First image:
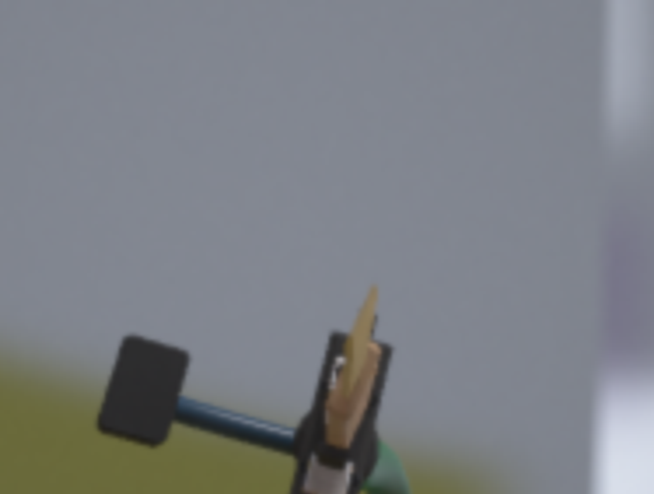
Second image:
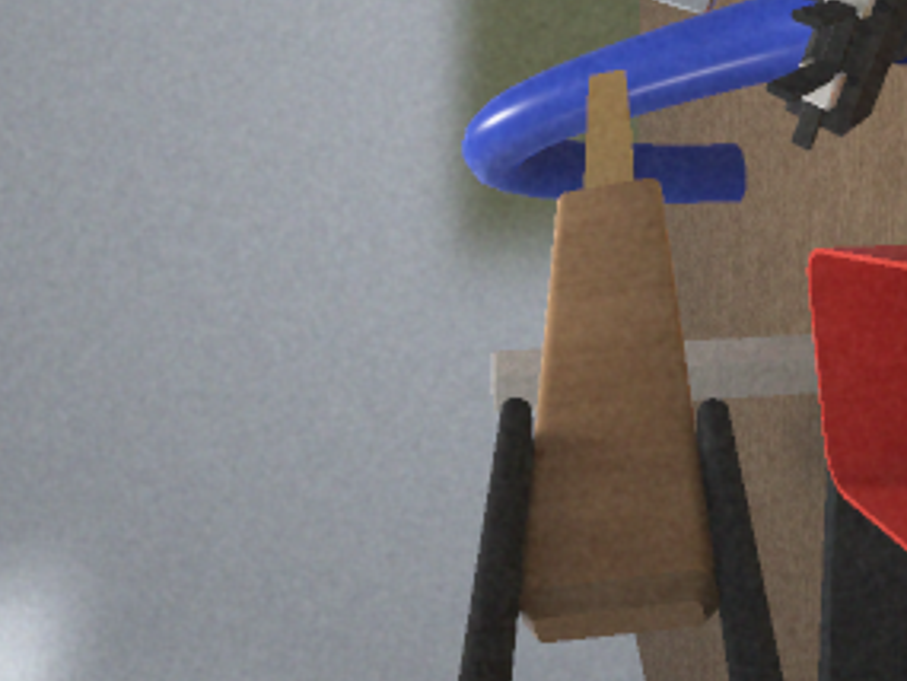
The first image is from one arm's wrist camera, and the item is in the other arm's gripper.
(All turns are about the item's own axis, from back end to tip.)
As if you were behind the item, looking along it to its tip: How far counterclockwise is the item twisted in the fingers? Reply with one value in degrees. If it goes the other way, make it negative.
11
